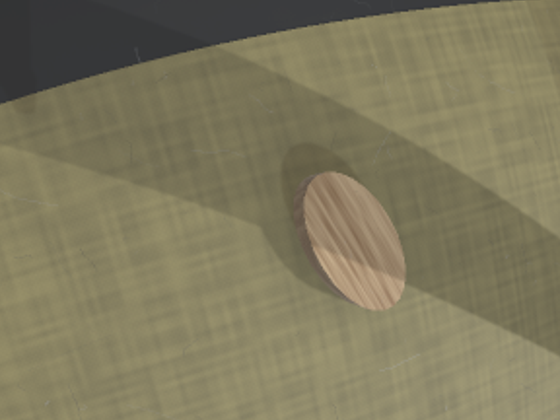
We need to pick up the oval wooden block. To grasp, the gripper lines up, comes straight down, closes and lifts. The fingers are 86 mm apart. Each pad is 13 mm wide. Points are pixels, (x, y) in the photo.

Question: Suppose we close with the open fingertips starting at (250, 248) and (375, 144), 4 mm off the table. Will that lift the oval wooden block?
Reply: Yes.
